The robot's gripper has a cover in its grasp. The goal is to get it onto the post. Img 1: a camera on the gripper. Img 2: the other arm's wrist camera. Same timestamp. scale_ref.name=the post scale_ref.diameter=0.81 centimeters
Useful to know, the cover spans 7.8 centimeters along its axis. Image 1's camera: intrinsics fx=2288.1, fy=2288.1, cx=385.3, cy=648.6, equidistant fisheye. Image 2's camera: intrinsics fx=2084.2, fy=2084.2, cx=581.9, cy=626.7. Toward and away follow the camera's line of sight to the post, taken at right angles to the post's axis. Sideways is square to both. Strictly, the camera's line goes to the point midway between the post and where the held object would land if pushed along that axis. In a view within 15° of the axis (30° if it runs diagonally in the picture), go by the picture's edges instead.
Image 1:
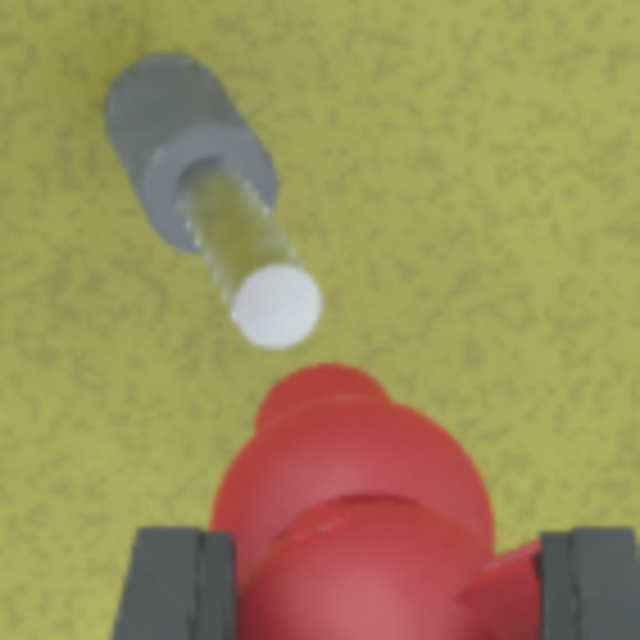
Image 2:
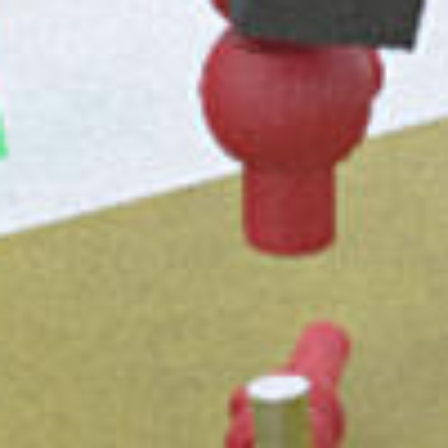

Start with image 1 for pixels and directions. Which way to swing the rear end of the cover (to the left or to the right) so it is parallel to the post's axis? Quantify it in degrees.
7° right
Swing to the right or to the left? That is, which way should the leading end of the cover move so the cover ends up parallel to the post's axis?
left
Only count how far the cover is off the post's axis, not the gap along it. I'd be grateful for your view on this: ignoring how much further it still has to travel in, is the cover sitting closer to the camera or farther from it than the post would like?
farther
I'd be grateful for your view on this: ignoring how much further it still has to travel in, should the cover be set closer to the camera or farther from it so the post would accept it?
closer
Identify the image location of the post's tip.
(277, 306)
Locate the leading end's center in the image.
(325, 427)
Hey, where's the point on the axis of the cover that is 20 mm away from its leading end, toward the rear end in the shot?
(352, 540)
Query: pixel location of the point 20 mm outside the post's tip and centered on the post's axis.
(321, 382)
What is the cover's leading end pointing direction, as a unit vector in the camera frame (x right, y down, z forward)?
[-0.13, -0.52, 0.84]
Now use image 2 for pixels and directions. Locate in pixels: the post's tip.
(277, 386)
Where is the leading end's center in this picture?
(290, 239)
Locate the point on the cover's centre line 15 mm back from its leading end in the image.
(287, 129)
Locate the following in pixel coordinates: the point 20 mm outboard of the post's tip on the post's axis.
(261, 245)
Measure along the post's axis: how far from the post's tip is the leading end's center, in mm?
20.3 mm
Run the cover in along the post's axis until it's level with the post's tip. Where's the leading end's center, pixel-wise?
(306, 381)
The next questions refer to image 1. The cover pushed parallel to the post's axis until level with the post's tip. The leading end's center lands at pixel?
(280, 346)
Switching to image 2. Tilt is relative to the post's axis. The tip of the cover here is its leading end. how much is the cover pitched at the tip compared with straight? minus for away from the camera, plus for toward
-5°
